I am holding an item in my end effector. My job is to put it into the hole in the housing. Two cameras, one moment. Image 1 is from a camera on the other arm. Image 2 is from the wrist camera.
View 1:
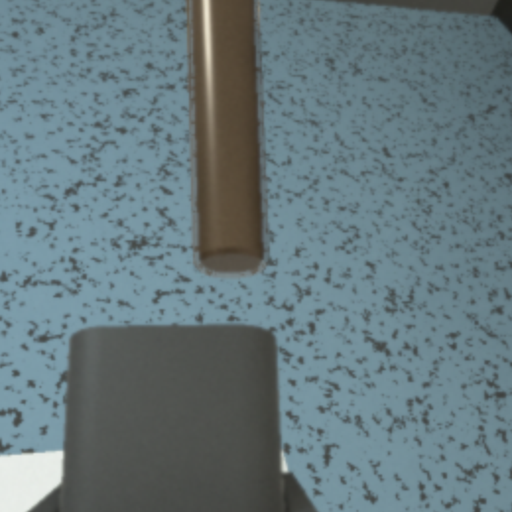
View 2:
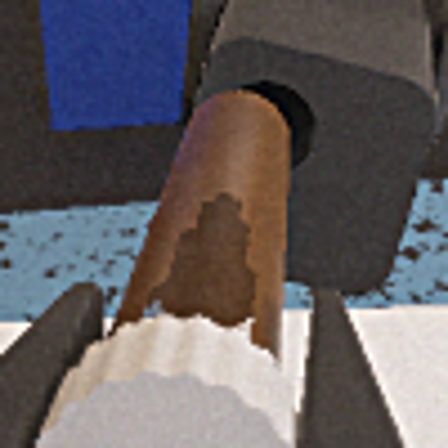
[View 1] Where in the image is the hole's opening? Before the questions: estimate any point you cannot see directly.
[213, 354]
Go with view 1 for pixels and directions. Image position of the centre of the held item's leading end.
[231, 267]
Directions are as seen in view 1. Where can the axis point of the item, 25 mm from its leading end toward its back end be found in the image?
[227, 141]
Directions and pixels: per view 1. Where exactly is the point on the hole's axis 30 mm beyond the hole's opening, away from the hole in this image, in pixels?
[211, 213]
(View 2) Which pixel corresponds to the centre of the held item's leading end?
[237, 140]
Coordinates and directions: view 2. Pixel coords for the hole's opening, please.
[266, 129]
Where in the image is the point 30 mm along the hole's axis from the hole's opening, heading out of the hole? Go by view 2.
[249, 209]
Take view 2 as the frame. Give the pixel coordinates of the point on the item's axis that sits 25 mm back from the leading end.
[229, 183]
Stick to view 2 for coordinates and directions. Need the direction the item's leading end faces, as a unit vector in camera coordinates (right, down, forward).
[-0.07, -0.24, 0.97]
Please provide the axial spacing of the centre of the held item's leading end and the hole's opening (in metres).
0.0161
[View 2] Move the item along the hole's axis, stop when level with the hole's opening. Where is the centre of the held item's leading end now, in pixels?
[247, 101]
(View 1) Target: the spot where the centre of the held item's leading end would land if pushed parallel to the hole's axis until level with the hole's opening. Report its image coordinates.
[233, 346]
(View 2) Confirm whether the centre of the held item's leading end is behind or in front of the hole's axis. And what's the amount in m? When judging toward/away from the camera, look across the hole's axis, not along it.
0.0036 m in front
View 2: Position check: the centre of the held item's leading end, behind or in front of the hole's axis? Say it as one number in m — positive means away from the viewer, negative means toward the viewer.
-0.0036
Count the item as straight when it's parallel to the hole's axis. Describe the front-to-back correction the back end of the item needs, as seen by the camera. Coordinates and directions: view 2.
Leaning away from the camera
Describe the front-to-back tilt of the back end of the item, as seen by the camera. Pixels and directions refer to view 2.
Leaning toward the camera
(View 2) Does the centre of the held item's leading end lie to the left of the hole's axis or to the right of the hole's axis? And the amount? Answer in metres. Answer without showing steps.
0.0036 m left
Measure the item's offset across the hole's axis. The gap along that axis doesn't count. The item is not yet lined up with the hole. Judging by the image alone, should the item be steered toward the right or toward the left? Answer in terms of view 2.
Toward the right
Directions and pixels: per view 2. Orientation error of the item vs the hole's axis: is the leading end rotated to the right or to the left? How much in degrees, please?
1 deg left
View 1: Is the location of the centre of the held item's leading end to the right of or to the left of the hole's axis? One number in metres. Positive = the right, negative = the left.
0.0037
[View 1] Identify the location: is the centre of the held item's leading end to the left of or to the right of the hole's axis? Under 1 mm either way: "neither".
right
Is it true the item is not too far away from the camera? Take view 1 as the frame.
Yes
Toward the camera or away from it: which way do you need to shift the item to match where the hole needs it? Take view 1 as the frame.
Away
